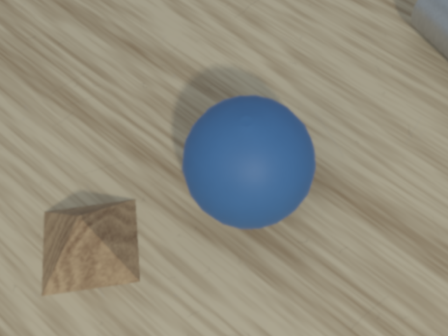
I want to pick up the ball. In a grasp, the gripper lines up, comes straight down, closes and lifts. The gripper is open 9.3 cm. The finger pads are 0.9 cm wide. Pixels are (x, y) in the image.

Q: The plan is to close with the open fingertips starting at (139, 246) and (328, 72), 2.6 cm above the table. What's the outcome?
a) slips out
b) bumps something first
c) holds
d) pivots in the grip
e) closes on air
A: c
